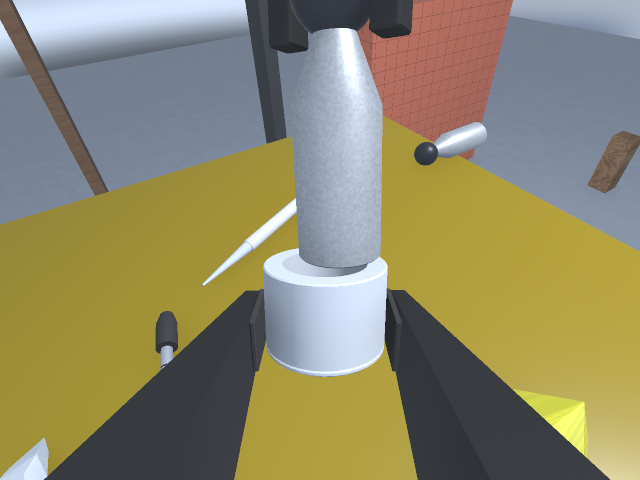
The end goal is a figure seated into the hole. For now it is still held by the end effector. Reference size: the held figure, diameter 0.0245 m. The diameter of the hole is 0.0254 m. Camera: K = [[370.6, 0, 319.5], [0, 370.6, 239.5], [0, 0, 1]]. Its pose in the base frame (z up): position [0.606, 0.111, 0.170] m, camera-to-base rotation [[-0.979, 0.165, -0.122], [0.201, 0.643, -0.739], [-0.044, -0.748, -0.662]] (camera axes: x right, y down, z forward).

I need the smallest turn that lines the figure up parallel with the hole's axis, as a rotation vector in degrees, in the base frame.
[3, -2, -1]
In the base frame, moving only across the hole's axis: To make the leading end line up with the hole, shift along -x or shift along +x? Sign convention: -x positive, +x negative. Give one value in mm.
-4.6
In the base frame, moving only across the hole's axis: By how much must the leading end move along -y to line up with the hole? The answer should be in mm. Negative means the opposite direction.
-0.4
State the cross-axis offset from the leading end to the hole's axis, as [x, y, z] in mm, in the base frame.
[4.6, 0.4, 0.8]
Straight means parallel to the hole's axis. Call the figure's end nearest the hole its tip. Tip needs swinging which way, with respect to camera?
Toward the camera.
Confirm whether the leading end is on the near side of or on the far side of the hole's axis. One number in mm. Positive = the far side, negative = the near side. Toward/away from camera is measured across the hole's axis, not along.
+1.6
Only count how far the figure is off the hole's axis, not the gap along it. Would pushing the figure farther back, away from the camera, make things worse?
Yes
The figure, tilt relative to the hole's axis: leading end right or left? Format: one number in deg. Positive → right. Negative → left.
+2
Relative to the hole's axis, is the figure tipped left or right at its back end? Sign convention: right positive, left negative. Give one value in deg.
-2
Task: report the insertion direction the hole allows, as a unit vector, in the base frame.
[0.12, 0.44, -0.89]
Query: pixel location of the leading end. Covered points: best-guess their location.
[339, 253]
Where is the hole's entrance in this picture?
[325, 262]
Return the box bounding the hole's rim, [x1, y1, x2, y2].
[282, 250, 367, 277]
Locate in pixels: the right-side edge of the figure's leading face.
[378, 252]
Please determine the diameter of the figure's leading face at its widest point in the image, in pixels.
78
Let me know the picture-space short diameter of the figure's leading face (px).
27
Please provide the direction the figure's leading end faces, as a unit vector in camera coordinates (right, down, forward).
[0.04, 0.95, 0.31]
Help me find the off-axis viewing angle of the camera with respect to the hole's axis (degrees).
72
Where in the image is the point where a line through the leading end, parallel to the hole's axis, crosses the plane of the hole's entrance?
[339, 260]
